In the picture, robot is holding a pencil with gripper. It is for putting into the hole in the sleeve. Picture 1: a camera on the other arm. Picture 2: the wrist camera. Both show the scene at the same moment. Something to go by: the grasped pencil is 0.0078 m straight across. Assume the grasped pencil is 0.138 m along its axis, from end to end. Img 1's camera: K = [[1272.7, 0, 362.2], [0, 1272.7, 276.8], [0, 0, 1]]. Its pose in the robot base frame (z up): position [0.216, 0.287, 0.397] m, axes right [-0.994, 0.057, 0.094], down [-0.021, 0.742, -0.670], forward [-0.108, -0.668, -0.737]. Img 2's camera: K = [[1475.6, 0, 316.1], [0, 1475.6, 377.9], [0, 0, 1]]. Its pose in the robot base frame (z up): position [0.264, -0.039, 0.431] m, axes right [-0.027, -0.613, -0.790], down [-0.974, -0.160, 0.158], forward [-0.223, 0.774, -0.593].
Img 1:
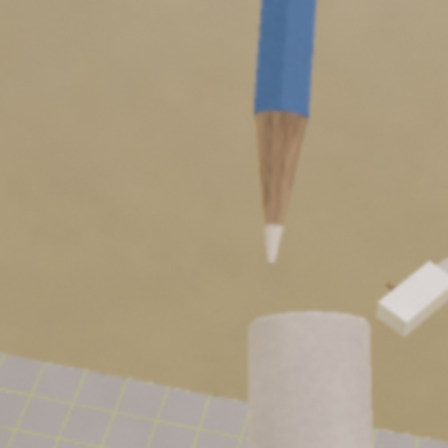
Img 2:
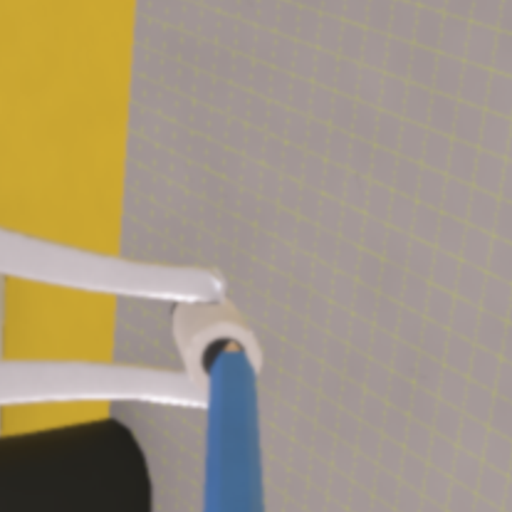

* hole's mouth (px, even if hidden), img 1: (309, 323)
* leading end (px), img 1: (271, 262)
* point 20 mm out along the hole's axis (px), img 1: (307, 165)
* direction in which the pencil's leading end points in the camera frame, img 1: [-0.06, 0.99, -0.14]
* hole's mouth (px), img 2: (224, 360)
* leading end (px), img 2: (232, 343)
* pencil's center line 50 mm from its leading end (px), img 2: (233, 426)
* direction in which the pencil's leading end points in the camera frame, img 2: [-0.06, -0.27, 0.96]
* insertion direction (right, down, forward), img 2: [-0.16, -0.20, 0.97]
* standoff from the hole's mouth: 8 mm
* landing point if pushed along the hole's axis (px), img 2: (228, 336)
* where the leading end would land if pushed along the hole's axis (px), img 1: (271, 324)

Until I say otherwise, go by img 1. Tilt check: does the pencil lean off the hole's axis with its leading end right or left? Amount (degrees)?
left, 4.3°

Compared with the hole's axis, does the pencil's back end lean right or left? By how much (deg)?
right, 4.3°

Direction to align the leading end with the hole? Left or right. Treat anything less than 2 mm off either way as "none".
right

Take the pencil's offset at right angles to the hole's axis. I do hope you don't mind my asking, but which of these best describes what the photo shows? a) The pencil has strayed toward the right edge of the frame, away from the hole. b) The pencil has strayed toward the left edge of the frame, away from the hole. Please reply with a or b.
b

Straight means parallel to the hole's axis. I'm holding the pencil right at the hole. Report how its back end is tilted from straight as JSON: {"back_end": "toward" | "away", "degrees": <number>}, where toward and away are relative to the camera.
{"back_end": "toward", "degrees": 5.7}

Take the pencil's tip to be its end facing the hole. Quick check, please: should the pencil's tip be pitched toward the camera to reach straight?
Yes
